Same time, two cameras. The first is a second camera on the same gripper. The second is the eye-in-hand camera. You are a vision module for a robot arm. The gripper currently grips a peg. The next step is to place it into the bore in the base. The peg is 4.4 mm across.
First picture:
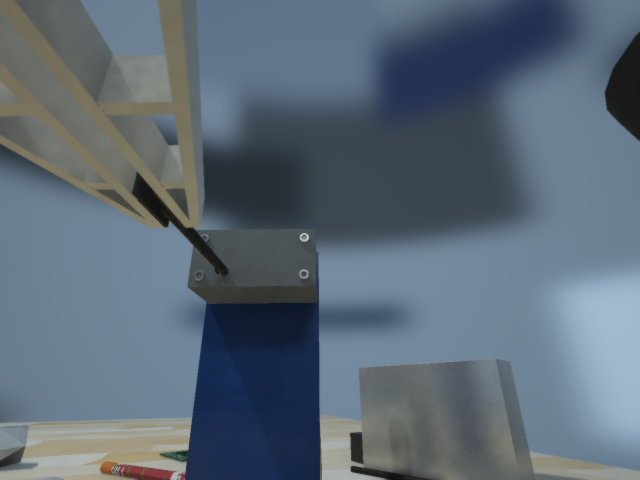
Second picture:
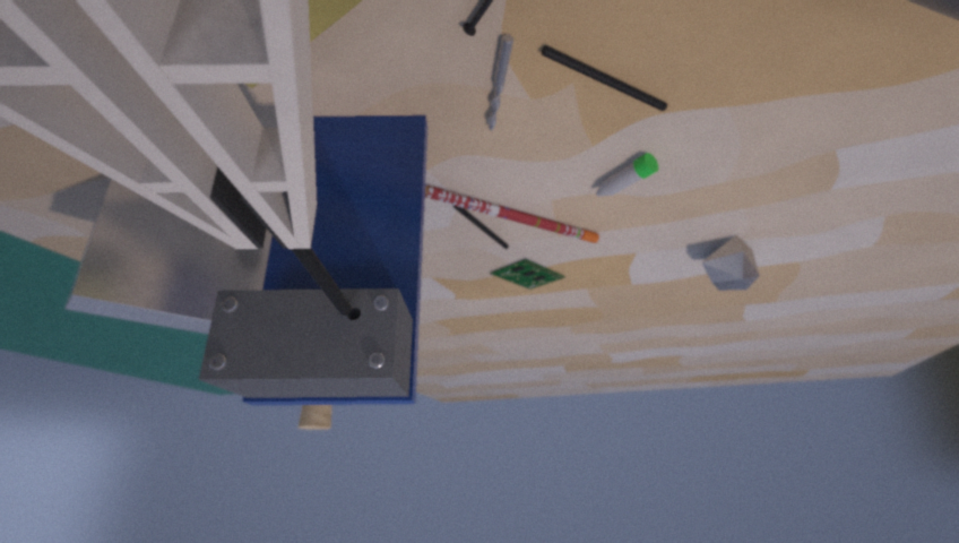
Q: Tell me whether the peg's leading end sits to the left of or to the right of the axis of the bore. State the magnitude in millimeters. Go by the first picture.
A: right, 2.8 mm
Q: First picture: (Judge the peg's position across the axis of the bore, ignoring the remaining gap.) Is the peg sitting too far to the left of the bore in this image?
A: No
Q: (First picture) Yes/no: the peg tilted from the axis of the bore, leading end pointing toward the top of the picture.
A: yes
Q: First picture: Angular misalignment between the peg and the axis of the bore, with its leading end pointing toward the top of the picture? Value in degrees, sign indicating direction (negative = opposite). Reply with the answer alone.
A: +2
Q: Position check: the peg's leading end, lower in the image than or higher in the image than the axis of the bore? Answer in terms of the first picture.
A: lower
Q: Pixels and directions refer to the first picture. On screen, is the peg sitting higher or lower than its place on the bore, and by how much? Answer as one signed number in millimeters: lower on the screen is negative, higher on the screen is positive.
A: -1.3 mm
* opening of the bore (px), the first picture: (219, 269)
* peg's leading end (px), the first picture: (224, 271)
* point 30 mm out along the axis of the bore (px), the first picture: (199, 246)
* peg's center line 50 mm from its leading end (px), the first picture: (188, 231)
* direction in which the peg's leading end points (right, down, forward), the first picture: [0.00, 0.38, 0.93]
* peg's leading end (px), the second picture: (345, 309)
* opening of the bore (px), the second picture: (353, 313)
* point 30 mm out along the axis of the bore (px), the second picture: (328, 279)
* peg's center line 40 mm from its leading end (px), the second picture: (307, 257)
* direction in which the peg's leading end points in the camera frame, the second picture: [0.00, 0.43, 0.91]
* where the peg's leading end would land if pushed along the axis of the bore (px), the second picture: (345, 309)
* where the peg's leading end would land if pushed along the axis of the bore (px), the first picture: (224, 271)
